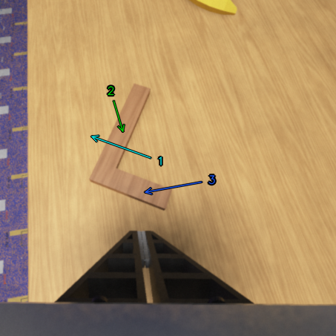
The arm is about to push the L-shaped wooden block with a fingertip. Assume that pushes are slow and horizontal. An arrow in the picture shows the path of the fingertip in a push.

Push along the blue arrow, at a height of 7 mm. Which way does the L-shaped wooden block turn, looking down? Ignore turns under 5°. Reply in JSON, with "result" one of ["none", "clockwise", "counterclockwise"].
{"result": "clockwise"}
